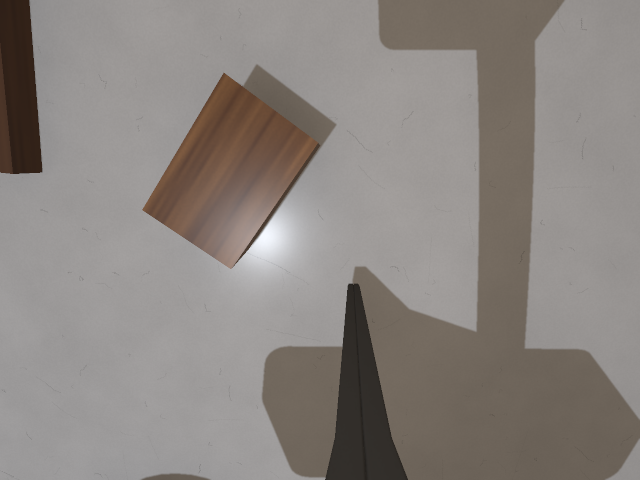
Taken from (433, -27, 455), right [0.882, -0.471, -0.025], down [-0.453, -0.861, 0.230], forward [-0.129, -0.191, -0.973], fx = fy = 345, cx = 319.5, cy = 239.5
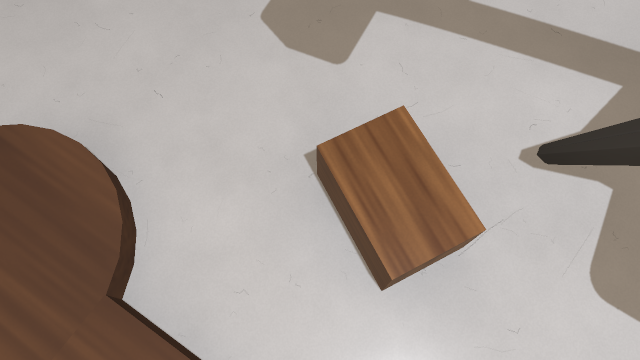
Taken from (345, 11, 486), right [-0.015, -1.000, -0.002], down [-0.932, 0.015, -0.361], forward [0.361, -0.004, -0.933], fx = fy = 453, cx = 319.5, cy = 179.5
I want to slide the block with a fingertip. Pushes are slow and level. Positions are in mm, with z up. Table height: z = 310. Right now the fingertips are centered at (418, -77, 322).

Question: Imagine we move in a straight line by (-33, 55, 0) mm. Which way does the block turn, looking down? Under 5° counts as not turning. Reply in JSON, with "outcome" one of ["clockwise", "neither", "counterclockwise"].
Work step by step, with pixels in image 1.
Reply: The push goes from (352, 287) to (212, 206).
In image 1, it goes mostly left.
The center of mass is at (238, 175).
The push's line passes below the center of mass.
Pushing left, below the center of mass, turns it clockwise.
Answer: {"outcome": "clockwise"}

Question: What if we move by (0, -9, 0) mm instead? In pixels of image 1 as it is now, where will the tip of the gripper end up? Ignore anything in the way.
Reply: (362, 305)

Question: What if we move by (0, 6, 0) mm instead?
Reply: (345, 275)
